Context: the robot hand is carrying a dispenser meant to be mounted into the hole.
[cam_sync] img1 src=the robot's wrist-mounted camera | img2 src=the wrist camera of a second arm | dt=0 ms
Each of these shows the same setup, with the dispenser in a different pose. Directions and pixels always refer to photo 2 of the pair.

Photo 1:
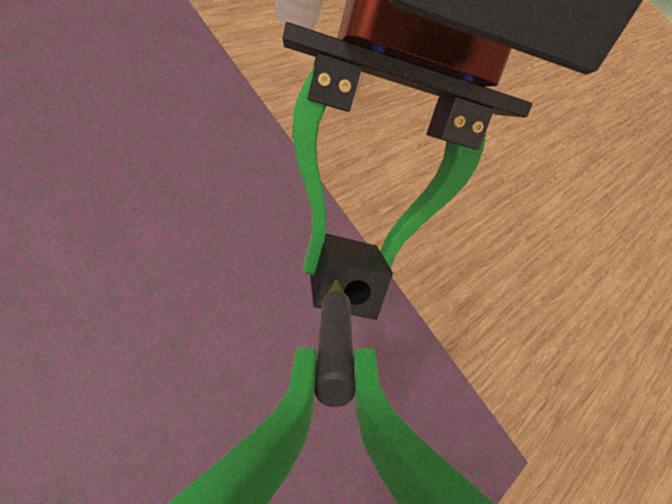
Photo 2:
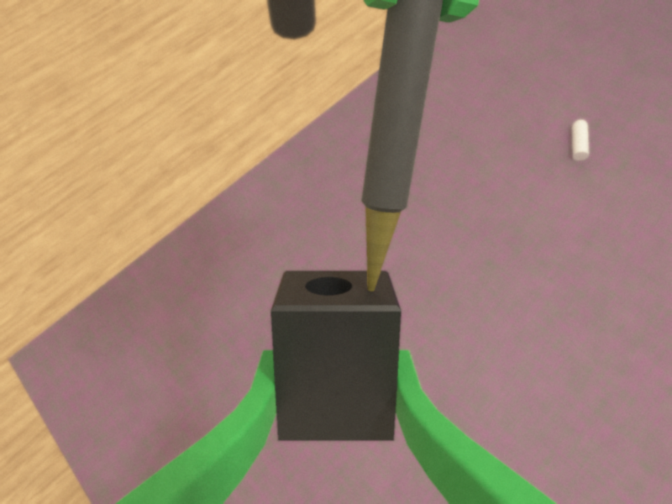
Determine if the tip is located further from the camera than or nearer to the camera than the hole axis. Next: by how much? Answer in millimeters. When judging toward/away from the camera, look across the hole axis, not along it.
2.5 mm nearer
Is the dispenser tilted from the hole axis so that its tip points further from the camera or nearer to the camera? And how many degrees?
0°

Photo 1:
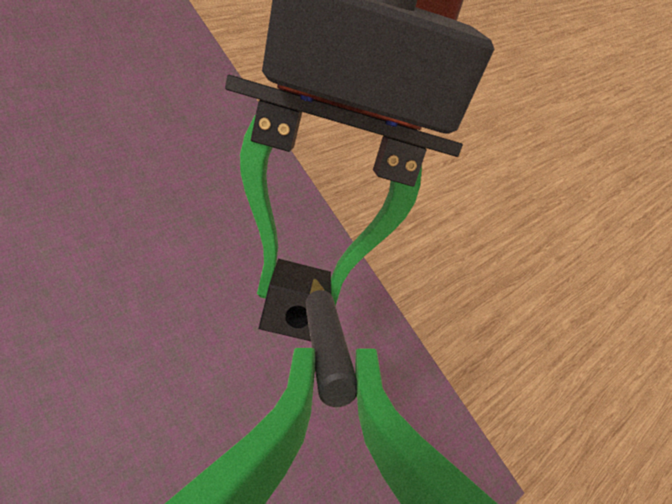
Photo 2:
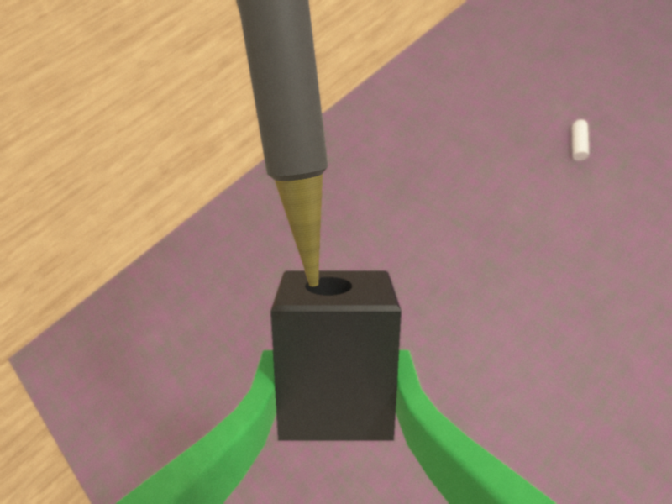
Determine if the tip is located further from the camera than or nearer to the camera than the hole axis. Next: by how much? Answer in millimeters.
22.7 mm nearer
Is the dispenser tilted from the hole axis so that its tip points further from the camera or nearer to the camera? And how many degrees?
1° further

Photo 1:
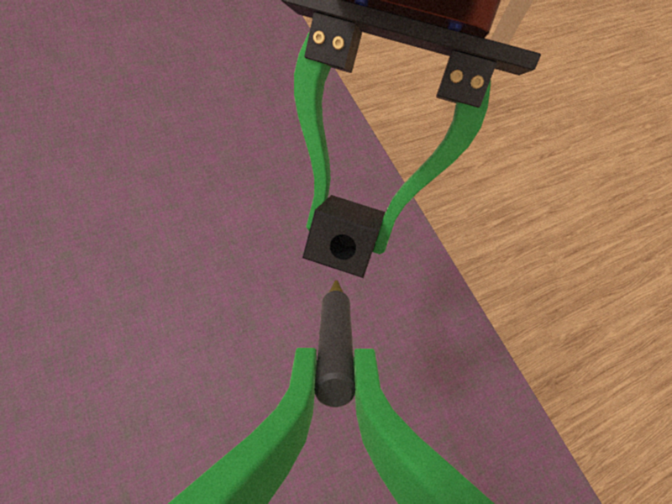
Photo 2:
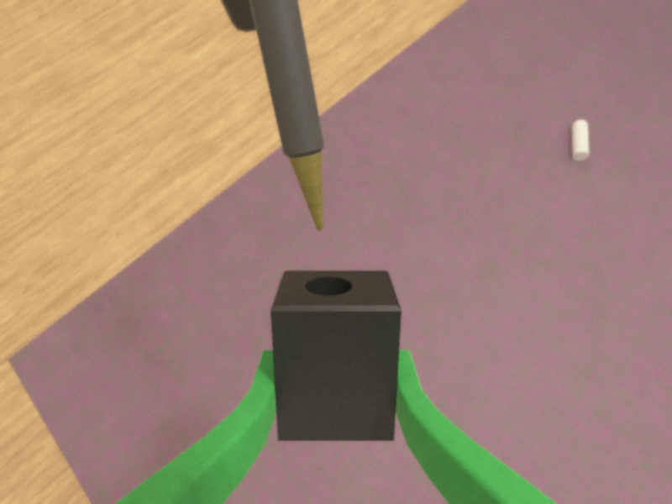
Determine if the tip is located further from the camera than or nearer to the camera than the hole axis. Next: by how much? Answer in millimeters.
11.3 mm further
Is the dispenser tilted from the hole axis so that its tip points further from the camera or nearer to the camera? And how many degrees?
3° further

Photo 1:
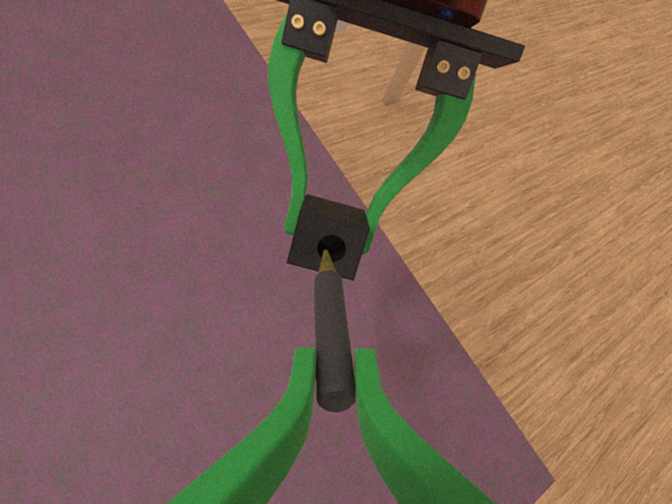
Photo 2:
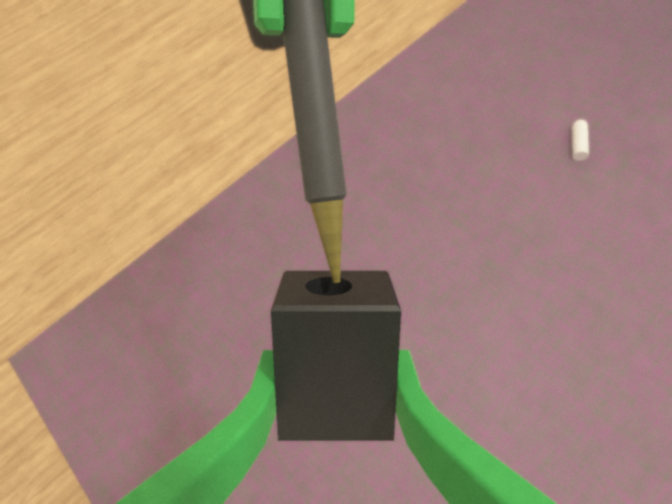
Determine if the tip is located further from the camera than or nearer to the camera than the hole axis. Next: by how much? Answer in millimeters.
1.6 mm further
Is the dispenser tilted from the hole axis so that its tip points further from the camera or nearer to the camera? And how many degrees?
12° nearer

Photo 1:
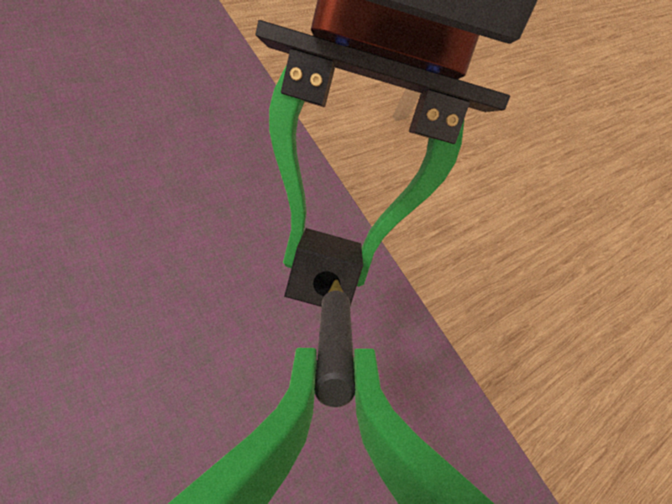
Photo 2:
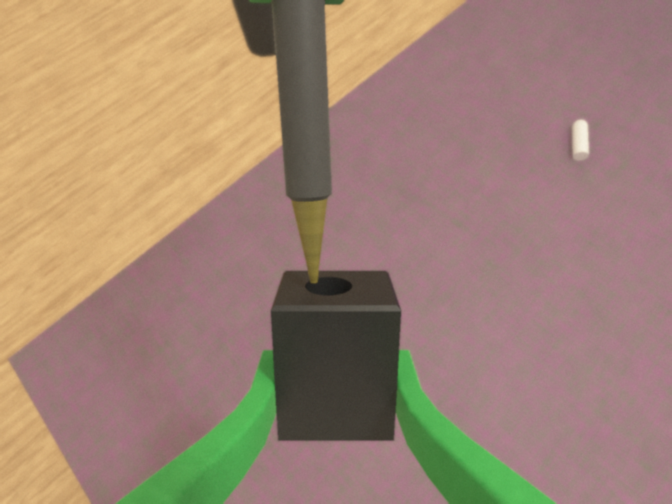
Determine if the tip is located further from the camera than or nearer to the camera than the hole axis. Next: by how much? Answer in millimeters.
2.8 mm nearer
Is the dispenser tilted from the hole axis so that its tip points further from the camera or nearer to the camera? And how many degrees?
1° nearer

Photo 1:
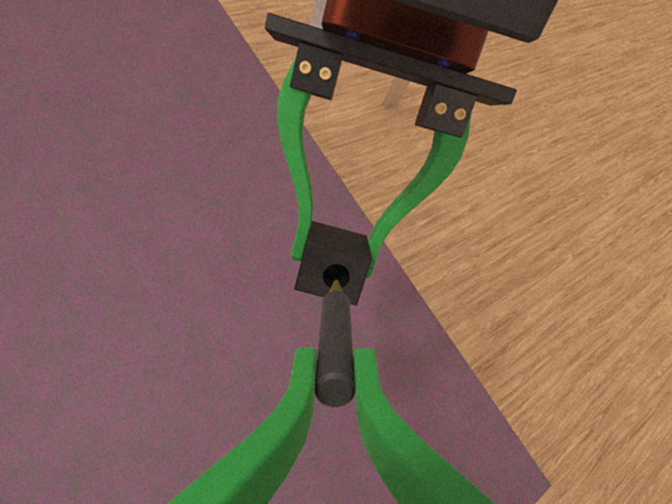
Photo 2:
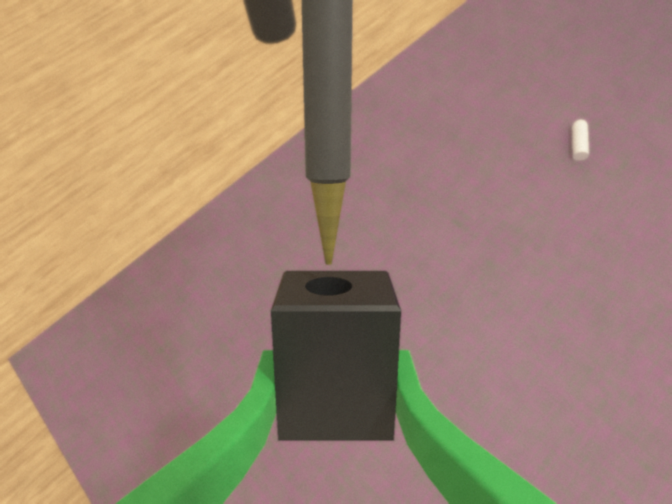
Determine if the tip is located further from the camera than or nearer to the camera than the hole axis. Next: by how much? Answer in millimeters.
0.0 mm
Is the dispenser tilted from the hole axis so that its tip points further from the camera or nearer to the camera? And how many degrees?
0°
